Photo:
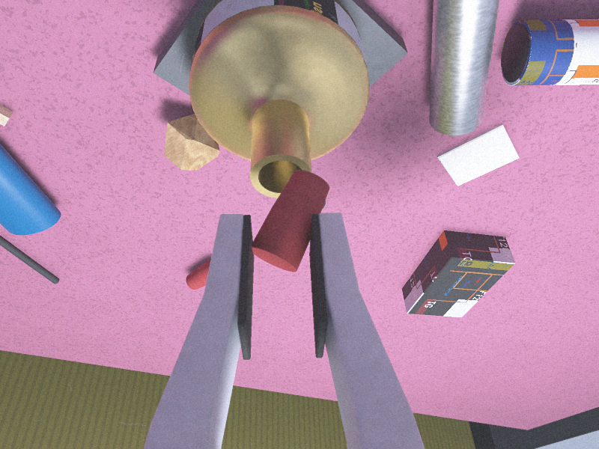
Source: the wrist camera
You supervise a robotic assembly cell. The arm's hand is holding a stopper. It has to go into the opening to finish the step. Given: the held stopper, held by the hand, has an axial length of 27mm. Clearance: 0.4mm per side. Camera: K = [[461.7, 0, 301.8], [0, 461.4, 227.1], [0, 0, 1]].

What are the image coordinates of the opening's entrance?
(281, 177)

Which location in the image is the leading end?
(311, 180)

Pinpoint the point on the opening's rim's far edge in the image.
(282, 193)

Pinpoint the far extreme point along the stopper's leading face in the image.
(314, 189)

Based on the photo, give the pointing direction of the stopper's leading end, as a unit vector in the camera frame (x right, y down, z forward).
[0.41, -0.87, 0.28]

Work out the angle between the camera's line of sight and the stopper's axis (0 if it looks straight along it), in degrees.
68

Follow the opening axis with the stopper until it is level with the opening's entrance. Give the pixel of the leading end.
(310, 159)

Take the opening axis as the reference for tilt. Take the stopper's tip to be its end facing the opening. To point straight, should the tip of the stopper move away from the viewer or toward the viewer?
away

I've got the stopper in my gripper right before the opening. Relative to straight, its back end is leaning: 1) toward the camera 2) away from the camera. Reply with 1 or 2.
2

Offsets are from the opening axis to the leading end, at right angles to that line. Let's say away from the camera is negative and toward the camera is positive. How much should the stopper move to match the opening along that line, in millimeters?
-7.4 mm

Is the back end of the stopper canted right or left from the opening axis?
left

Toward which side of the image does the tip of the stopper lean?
Right
